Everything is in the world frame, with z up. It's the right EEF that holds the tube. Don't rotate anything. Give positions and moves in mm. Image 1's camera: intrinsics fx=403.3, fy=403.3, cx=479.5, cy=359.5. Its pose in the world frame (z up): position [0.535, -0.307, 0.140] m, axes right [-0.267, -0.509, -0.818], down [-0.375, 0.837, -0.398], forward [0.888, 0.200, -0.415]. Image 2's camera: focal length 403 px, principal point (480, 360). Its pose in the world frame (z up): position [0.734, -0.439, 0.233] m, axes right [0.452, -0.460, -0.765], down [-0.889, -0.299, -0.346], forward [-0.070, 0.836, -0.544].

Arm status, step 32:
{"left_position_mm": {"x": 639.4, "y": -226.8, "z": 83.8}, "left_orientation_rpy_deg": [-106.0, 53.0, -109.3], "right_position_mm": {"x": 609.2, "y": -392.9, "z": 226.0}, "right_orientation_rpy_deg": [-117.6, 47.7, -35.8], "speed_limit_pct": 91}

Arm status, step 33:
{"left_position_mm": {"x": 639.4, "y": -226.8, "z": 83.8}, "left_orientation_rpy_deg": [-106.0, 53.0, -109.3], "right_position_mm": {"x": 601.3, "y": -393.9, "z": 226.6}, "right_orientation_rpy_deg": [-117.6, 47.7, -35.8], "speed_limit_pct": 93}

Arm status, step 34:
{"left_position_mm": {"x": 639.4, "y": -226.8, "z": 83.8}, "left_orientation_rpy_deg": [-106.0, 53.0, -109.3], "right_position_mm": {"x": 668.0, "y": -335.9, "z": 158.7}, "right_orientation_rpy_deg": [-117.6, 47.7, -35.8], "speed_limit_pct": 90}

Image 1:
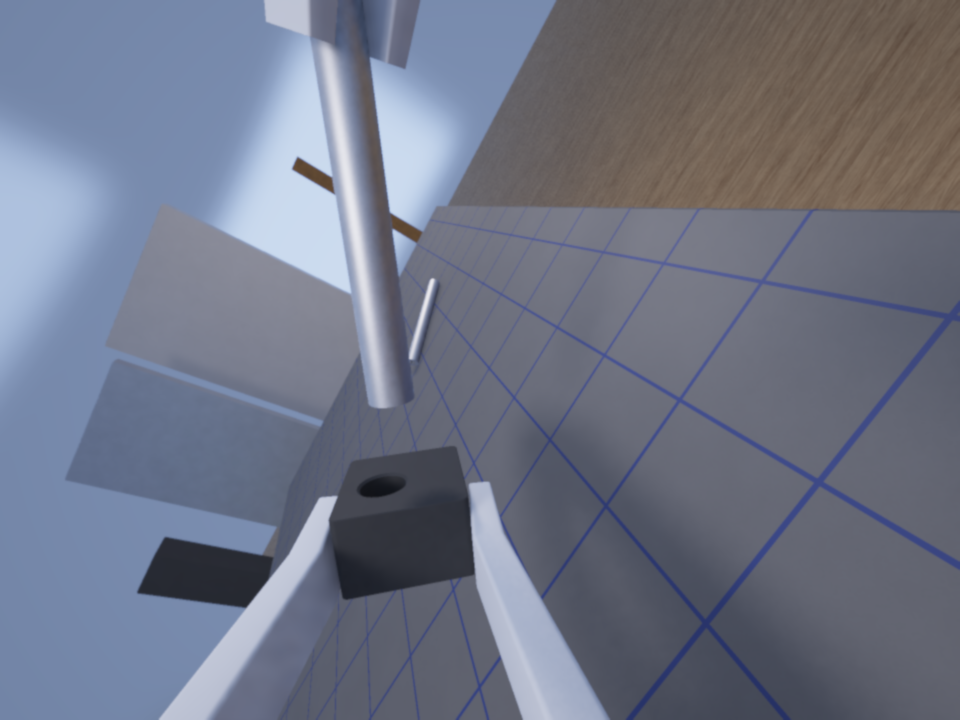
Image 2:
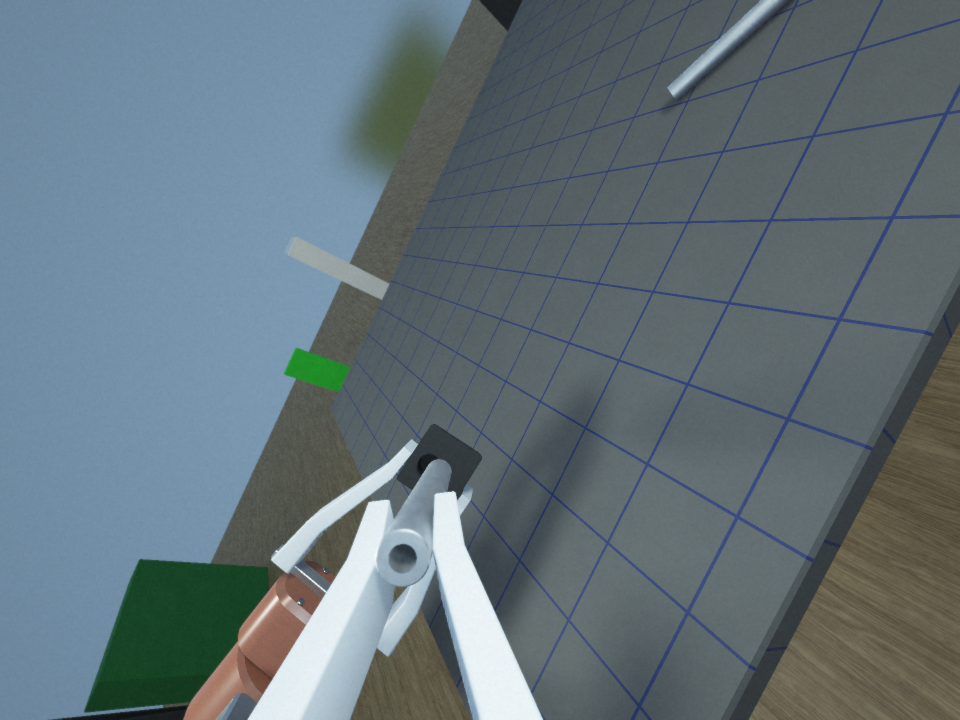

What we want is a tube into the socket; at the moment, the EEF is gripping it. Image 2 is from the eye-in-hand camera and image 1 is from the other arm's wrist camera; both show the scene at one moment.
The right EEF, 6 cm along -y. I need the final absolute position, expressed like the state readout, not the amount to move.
{"x": 668.0, "y": -395.9, "z": 158.7}

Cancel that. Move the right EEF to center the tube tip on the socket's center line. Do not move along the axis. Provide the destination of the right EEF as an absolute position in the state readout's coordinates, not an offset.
{"x": 665.0, "y": -332.9, "z": 164.5}
